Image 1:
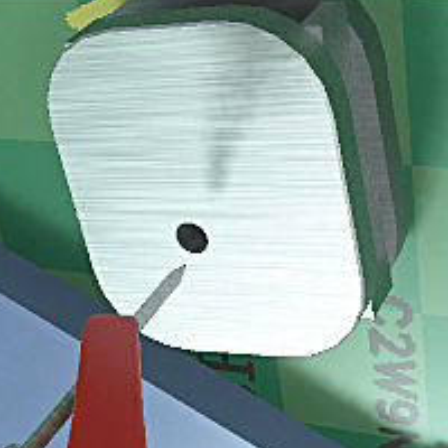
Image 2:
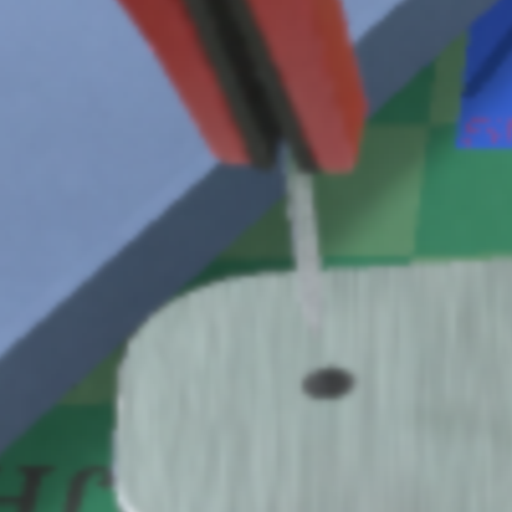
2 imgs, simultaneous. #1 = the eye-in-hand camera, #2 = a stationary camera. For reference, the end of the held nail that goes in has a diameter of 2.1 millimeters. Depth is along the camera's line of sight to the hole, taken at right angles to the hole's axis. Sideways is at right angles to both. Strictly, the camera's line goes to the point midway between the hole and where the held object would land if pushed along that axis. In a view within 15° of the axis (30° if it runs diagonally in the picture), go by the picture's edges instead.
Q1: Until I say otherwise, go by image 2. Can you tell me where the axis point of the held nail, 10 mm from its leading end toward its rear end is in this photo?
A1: x=305, y=245
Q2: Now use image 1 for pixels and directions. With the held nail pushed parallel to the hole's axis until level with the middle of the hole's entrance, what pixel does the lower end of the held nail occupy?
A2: x=205, y=241
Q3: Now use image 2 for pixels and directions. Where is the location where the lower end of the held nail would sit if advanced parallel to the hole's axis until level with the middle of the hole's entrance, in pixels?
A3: x=323, y=397
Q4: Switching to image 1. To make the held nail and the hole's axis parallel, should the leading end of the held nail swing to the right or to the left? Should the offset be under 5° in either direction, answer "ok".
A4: ok
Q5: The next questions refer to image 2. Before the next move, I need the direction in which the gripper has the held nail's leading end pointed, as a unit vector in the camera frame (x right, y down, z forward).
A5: [0.04, 0.71, 0.71]
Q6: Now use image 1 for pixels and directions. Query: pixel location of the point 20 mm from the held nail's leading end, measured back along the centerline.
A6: x=115, y=348
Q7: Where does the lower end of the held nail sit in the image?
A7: x=185, y=265
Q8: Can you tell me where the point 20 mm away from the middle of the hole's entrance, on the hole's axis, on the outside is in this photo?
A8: x=125, y=316
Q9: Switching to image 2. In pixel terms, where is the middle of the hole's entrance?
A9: x=328, y=383
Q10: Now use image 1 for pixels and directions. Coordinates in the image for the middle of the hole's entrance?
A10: x=191, y=238
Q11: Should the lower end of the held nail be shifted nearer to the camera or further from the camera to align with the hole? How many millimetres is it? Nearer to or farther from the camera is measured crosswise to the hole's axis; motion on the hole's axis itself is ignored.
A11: Further, 1.1 mm
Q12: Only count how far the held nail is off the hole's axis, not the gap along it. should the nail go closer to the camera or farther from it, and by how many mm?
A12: farther from the camera, 1.1 mm
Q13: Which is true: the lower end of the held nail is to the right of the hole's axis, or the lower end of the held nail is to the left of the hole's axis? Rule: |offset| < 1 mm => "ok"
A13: Right
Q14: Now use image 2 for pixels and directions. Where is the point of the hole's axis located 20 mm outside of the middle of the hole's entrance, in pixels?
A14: x=307, y=198
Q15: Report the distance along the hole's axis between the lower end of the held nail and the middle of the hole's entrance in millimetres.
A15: 6.5 mm
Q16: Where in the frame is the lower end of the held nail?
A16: x=316, y=338
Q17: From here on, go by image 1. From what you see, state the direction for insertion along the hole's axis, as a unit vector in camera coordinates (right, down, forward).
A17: [0.44, -0.51, 0.74]
